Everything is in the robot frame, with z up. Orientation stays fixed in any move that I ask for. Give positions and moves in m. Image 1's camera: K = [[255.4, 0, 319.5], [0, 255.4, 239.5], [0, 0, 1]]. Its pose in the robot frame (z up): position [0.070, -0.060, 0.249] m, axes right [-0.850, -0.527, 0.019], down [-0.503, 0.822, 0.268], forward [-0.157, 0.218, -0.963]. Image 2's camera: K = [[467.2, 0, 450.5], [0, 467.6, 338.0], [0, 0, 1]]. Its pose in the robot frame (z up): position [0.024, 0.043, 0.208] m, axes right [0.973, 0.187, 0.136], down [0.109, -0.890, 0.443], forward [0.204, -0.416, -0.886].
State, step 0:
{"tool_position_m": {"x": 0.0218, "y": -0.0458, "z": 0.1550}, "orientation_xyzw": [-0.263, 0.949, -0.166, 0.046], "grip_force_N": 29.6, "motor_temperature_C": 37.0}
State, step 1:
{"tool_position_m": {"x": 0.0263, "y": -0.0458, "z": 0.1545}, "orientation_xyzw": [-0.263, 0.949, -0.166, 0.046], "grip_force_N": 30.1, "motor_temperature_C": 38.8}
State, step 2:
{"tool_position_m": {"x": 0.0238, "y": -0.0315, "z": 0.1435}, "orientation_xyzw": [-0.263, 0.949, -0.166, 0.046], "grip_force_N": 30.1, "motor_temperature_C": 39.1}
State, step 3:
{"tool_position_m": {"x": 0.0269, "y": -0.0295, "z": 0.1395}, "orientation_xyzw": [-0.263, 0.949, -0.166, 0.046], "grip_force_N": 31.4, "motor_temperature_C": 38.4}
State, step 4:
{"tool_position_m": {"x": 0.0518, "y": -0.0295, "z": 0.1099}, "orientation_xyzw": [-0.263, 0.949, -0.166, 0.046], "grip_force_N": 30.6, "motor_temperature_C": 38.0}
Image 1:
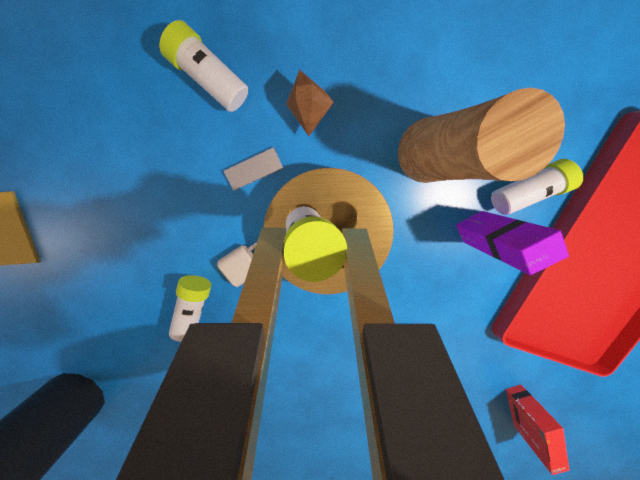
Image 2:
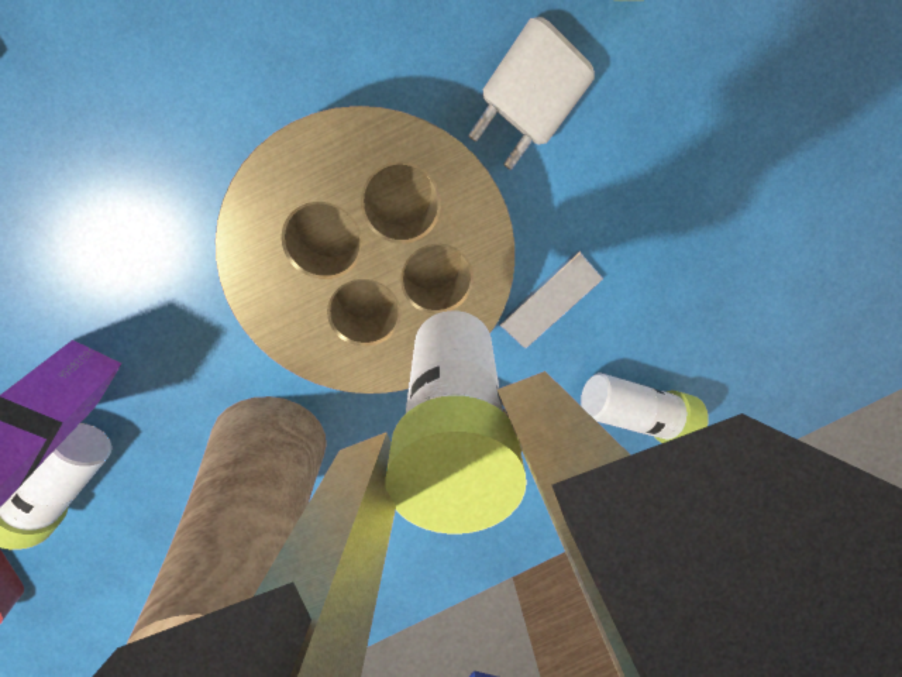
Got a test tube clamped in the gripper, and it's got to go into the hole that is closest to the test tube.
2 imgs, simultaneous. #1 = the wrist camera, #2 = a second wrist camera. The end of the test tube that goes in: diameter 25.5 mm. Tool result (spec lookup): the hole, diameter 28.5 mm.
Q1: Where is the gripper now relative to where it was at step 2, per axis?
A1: {"x": 0.0280, "y": 0.0020, "z": -0.0336}
